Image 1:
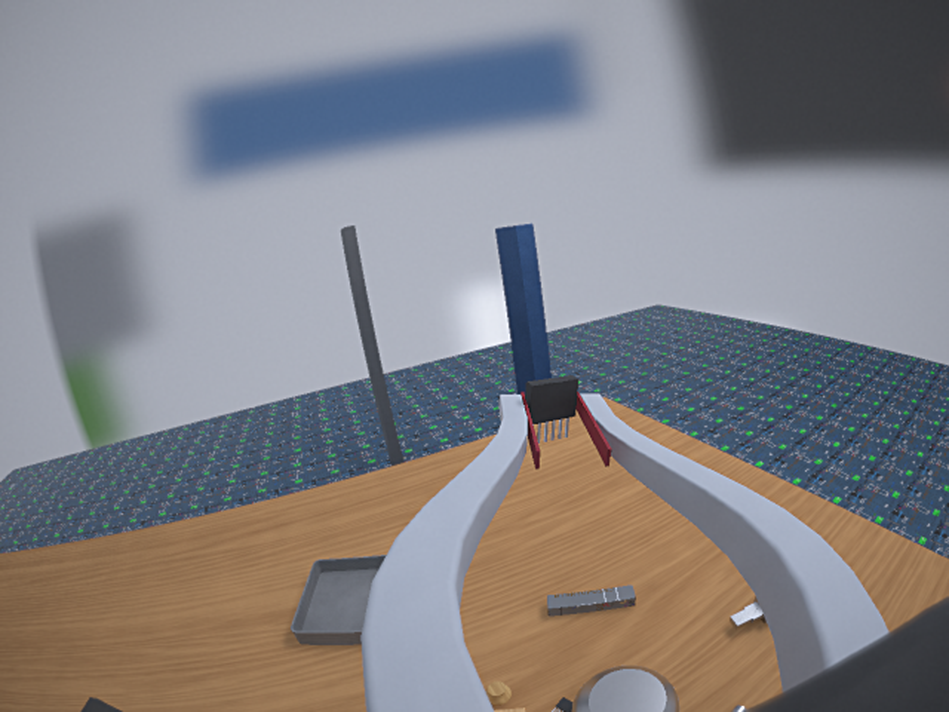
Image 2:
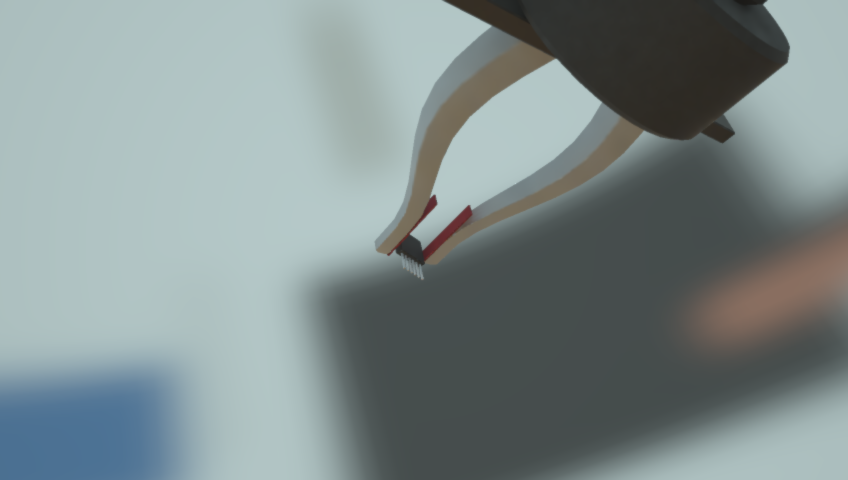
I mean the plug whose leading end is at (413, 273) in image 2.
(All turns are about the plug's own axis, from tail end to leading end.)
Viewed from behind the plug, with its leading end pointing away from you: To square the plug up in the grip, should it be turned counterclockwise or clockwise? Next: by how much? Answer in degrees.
21° clockwise
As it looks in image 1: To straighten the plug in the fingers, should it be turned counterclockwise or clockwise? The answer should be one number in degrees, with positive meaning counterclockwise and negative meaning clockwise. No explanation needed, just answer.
-21
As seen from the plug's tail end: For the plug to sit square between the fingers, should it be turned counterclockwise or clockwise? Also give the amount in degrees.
21° clockwise
